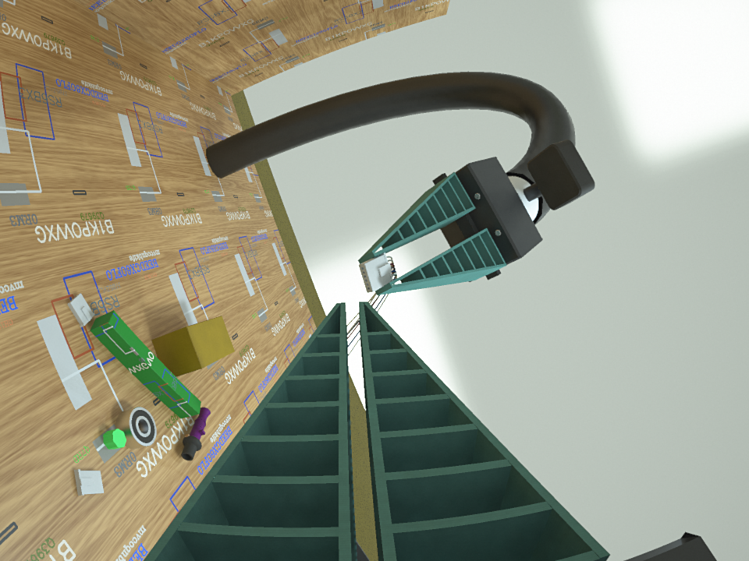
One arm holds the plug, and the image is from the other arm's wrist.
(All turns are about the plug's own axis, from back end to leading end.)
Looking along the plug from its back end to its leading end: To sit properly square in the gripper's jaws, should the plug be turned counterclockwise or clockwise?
clockwise

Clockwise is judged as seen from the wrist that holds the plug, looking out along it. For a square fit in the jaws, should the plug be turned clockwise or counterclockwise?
clockwise

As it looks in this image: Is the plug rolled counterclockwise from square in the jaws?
no
